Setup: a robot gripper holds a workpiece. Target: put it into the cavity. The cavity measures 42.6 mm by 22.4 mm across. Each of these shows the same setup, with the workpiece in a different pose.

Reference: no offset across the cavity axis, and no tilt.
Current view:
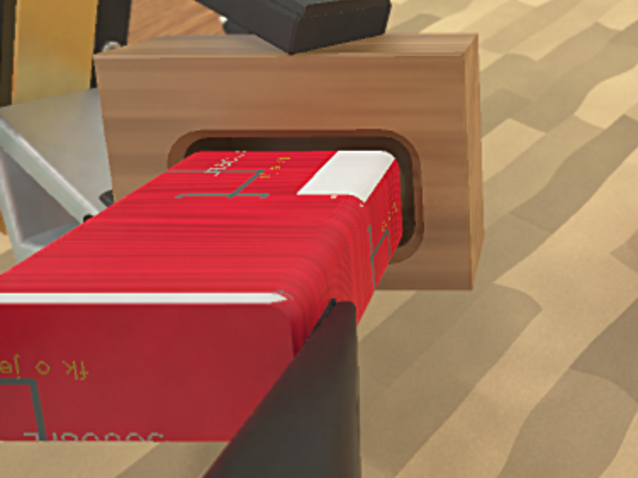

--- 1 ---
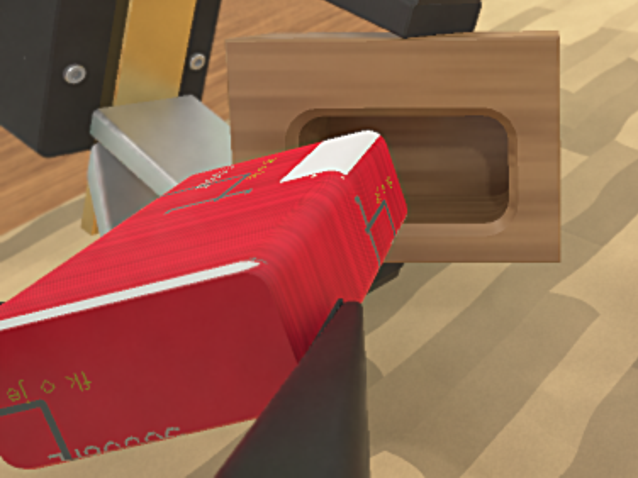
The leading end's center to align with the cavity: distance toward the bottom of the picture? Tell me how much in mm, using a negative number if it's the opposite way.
-1.9
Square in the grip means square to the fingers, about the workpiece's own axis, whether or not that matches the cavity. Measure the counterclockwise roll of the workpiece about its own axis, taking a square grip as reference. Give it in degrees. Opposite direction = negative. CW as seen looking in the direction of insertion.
14
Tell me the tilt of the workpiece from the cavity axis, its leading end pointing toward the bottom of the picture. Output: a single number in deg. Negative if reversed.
-6
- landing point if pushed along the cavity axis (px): [318, 181]

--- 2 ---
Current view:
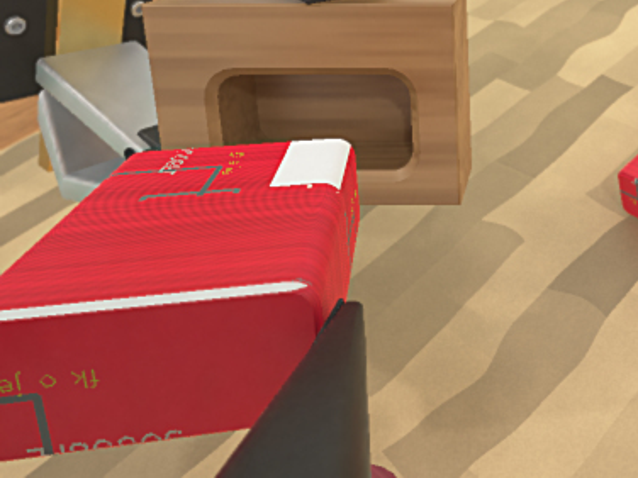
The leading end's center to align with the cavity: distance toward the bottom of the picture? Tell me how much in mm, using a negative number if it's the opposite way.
-3.8
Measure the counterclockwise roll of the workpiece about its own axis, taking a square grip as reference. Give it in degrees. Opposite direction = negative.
0
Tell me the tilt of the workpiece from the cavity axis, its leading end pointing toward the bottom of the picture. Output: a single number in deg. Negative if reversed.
-1
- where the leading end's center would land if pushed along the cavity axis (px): [299, 142]
